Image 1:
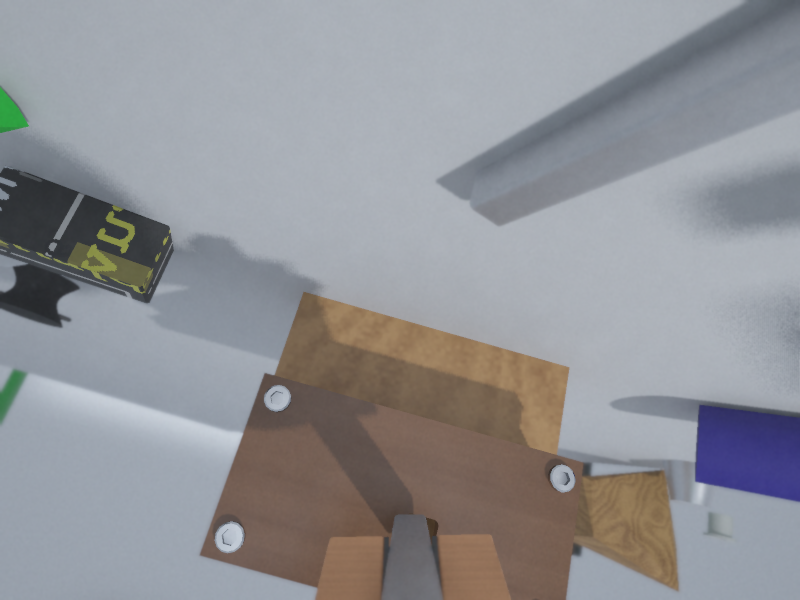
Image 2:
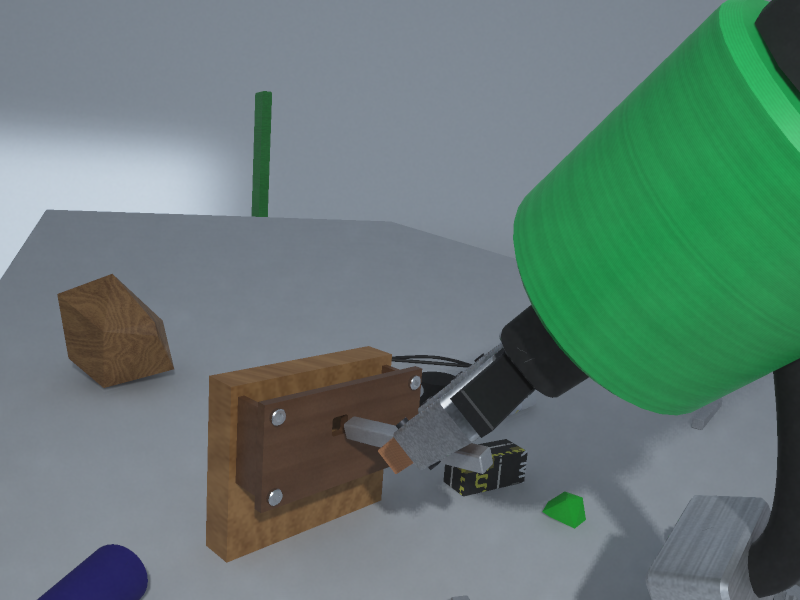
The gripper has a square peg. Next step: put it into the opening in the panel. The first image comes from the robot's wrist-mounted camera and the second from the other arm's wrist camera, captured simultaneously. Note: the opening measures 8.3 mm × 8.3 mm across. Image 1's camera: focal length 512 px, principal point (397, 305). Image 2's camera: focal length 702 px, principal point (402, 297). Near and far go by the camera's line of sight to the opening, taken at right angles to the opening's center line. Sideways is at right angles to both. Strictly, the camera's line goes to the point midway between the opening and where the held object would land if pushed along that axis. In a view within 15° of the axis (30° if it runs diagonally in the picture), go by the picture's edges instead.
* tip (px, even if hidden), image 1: (410, 531)
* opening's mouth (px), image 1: (419, 534)
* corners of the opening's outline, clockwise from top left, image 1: (406, 512), (439, 521), (431, 557), (398, 548)
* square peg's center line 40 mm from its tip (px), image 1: (411, 578)
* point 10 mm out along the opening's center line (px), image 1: (425, 539)
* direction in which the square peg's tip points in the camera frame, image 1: [0.02, 0.24, 0.97]
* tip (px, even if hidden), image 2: (350, 427)
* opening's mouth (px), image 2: (339, 425)
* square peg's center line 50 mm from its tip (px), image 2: (449, 451)
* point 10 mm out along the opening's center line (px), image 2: (355, 433)
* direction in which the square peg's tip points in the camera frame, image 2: [-0.78, -0.06, 0.63]
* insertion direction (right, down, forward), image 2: [-0.71, -0.19, 0.68]
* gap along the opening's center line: 3.4 mm
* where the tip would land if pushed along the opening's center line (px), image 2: (345, 424)
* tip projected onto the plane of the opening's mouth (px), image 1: (408, 529)
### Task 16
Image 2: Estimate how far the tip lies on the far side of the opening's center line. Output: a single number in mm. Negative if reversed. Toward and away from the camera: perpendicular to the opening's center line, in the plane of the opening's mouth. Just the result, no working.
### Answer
+2.6
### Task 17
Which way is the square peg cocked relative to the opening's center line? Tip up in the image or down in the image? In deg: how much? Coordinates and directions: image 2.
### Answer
down, 9°
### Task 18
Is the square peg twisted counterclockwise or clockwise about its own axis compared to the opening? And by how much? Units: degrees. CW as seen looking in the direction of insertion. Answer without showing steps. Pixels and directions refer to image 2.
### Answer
counterclockwise, 16°
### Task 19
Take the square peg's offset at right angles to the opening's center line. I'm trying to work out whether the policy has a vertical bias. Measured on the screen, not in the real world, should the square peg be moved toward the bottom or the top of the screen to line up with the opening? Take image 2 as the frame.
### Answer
Bottom
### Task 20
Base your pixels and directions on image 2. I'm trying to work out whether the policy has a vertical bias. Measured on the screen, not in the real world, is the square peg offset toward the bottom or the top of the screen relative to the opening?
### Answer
Top
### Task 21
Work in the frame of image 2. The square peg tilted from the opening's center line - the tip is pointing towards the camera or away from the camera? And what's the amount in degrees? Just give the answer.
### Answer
towards, 1°
